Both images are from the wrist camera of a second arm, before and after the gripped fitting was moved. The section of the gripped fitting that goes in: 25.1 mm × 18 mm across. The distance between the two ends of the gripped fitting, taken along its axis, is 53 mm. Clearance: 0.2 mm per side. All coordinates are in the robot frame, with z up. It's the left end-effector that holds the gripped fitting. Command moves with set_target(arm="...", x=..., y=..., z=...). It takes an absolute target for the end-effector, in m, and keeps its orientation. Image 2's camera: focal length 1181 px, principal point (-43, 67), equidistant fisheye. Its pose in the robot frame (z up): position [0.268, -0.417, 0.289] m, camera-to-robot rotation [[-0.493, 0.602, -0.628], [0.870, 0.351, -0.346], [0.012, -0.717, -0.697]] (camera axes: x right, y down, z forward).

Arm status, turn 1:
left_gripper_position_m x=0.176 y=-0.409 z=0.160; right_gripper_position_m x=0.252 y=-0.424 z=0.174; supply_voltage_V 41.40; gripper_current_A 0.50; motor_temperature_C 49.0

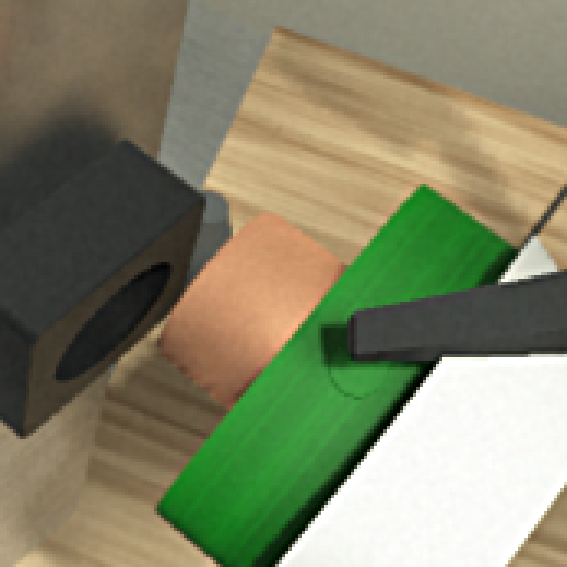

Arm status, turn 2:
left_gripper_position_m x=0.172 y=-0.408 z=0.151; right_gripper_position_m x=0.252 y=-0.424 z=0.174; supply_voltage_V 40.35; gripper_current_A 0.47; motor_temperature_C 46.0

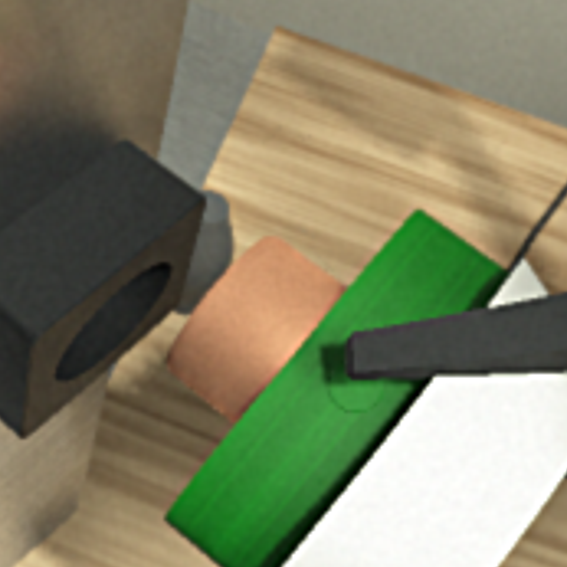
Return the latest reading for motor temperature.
46.0 C
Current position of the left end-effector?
x=0.172 y=-0.408 z=0.151
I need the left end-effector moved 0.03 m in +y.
set_target(arm="left", x=0.172, y=-0.378, z=0.151)
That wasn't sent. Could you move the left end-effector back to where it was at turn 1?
set_target(arm="left", x=0.176, y=-0.409, z=0.160)
